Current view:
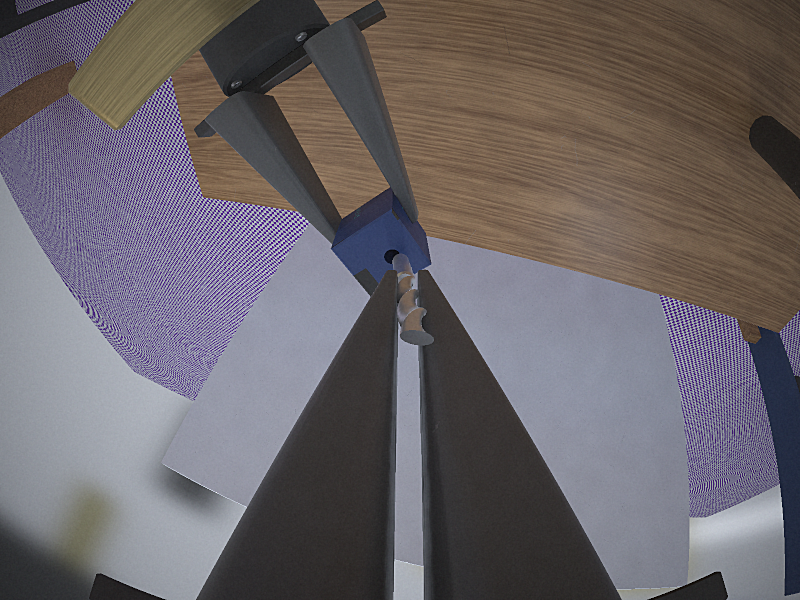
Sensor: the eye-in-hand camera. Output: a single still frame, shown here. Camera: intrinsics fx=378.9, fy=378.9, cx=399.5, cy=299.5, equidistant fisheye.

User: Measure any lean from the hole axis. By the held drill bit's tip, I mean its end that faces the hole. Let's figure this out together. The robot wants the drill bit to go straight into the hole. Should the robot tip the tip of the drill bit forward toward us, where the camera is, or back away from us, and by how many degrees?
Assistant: Forward toward us, 18 degrees.

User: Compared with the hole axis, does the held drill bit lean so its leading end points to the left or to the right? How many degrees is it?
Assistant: left, 1°

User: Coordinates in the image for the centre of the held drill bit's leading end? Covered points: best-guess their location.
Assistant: (400, 261)

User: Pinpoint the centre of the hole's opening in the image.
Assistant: (392, 256)

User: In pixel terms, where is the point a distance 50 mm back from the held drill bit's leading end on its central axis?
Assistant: (407, 292)

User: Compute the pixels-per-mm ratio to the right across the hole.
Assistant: 2.5

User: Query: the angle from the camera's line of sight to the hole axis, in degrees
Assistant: 26°

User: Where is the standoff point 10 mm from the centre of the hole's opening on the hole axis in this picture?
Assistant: (392, 268)

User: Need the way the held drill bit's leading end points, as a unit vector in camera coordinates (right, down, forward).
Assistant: [-0.03, -0.26, 0.96]

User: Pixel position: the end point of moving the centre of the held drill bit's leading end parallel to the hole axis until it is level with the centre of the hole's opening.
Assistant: (400, 257)
